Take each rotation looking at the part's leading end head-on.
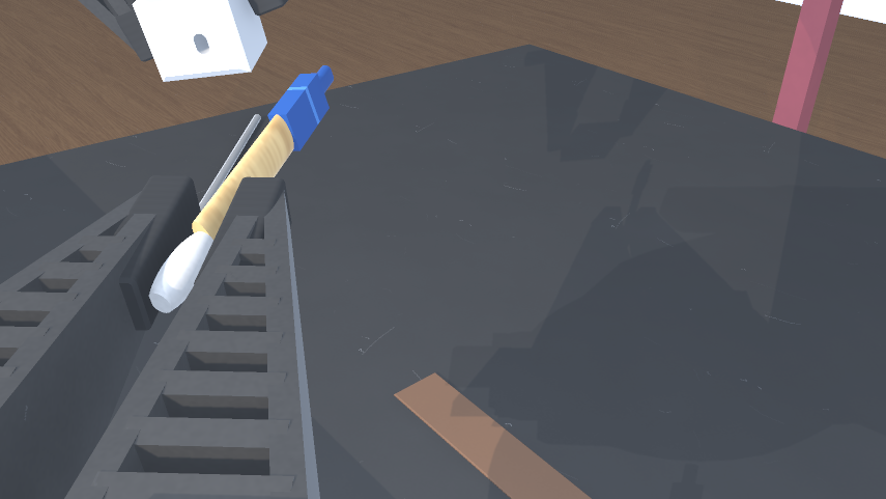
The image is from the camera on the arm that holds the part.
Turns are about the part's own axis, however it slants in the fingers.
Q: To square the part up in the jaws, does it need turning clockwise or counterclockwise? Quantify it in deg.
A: Counterclockwise, 11 degrees

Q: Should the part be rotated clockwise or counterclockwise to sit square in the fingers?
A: Counterclockwise
